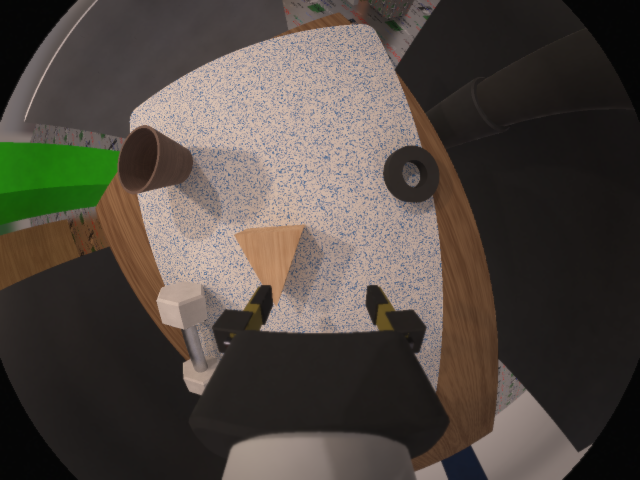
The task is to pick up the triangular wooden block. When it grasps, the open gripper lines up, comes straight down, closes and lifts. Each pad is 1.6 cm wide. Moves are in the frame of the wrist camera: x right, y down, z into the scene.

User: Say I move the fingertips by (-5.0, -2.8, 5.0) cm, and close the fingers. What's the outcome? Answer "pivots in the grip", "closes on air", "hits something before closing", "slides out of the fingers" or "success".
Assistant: success
